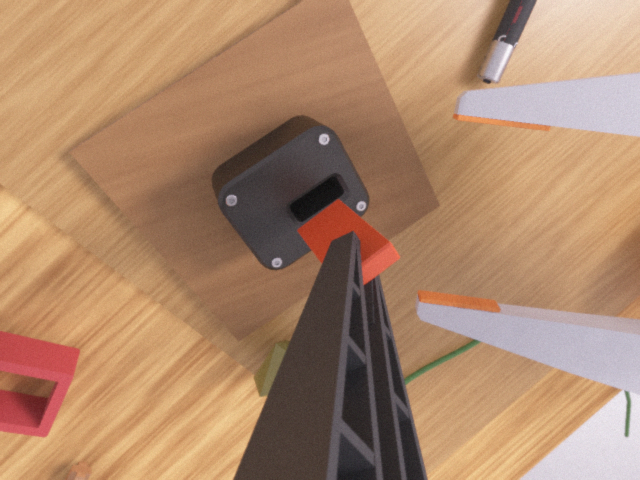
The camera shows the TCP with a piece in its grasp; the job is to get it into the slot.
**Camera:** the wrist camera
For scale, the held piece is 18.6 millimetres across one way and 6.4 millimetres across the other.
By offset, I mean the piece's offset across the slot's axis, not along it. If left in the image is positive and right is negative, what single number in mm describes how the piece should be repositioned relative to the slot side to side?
-2 mm
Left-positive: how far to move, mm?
-2 mm
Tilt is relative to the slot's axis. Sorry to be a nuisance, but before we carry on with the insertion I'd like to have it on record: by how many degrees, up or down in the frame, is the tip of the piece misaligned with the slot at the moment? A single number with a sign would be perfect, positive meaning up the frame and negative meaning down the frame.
-2.0°
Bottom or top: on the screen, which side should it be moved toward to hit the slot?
top
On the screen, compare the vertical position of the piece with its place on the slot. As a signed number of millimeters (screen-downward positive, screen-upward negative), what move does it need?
-4 mm
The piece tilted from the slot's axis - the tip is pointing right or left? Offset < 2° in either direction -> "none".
none
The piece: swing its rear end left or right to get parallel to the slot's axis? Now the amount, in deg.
Right, 0.3°
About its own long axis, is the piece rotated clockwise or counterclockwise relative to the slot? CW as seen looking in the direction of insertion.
Counterclockwise
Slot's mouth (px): (318, 200)
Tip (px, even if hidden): (321, 220)
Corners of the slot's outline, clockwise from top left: (288, 207), (336, 175), (347, 194), (300, 225)
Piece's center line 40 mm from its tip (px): (362, 264)
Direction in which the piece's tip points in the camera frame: [-0.30, -0.36, 0.88]
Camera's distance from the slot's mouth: 17.5 cm
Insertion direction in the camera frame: [-0.31, -0.40, 0.87]
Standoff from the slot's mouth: 11 mm
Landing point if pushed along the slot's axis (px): (313, 210)
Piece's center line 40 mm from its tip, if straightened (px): (363, 268)
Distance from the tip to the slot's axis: 4 mm
